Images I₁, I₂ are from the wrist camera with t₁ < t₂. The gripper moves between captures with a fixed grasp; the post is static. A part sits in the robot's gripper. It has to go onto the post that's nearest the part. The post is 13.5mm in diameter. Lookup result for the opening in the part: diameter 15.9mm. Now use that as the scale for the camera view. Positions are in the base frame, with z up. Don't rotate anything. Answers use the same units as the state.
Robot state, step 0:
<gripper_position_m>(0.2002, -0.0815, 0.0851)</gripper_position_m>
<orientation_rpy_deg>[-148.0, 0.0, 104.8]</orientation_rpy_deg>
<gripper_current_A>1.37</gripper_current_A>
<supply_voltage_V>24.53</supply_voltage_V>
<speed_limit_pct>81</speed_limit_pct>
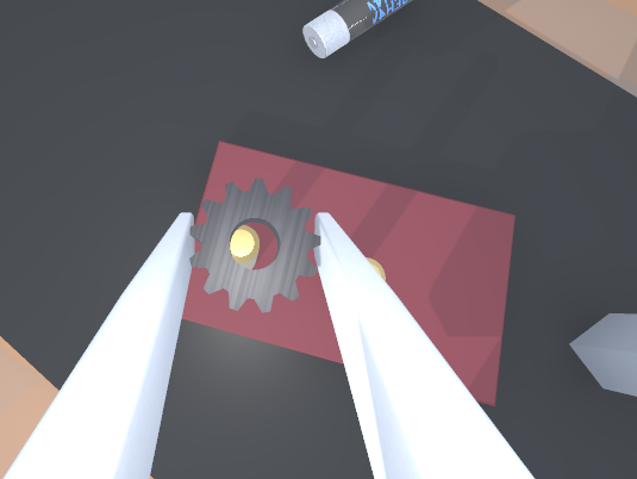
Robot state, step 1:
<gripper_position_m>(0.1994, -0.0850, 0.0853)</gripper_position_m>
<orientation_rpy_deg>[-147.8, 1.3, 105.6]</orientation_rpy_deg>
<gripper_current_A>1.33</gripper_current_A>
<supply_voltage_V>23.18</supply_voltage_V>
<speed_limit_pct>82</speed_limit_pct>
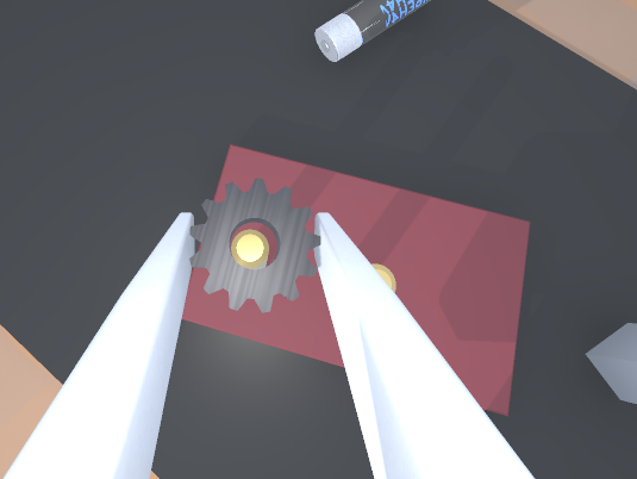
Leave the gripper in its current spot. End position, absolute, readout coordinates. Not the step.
(0.1994, -0.0850, 0.0853)
